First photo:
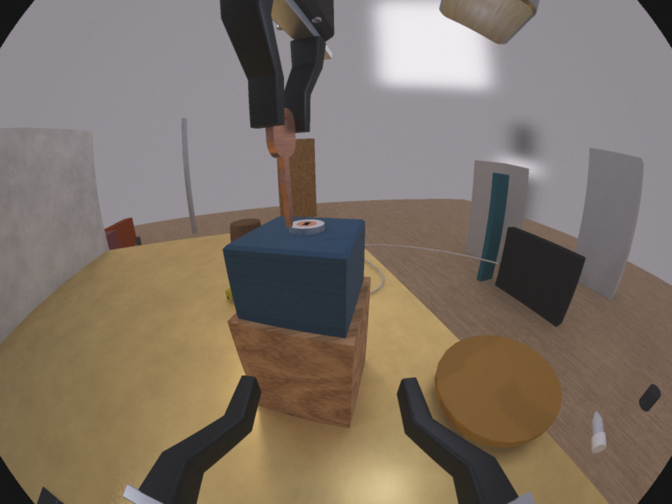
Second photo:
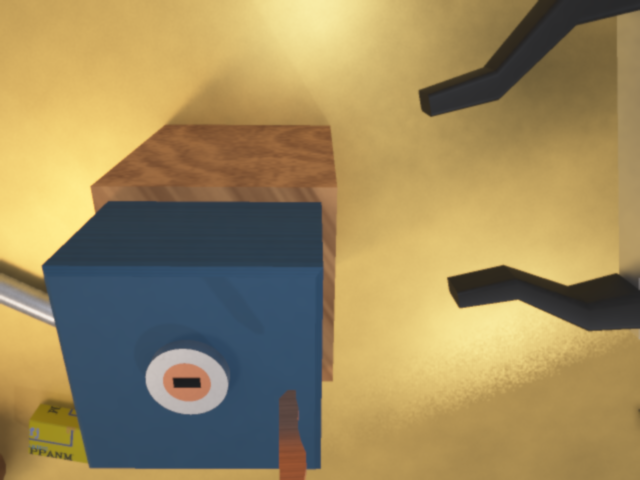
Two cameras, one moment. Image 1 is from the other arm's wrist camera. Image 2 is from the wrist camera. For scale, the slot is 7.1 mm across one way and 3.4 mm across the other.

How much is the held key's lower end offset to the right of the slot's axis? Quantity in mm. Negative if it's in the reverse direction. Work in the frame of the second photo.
+26.3
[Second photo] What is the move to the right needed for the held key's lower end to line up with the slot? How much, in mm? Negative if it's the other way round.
-26.3
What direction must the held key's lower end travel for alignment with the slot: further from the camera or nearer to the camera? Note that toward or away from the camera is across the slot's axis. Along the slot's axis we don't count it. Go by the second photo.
Further
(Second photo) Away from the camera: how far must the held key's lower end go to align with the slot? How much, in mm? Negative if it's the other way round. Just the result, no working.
+7.0
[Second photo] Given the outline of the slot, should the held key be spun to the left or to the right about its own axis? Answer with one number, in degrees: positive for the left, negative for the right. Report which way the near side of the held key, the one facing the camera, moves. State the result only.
0
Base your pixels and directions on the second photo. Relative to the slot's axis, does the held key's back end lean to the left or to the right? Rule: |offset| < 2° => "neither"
Right
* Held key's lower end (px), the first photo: (289, 226)
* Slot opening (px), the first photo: (306, 223)
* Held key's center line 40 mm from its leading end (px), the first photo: (282, 142)
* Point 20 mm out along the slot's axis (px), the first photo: (305, 190)
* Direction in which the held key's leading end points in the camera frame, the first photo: [0.03, 0.91, 0.42]
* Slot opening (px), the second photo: (186, 382)
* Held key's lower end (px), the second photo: (291, 394)
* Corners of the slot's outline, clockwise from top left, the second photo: (172, 377), (200, 377), (201, 387), (173, 387)
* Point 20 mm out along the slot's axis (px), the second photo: (166, 441)
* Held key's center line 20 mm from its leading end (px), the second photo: (294, 457)
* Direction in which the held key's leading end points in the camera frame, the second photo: [-0.07, -0.41, 0.91]
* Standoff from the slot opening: 5.6 mm
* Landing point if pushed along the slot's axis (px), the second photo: (292, 379)
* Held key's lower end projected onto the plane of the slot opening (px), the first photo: (290, 237)
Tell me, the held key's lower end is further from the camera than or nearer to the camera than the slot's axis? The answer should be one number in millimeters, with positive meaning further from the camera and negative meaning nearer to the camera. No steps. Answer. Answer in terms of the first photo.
-25.6
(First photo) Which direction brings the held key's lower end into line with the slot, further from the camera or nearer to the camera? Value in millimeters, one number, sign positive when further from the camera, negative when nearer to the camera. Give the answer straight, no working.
+25.6
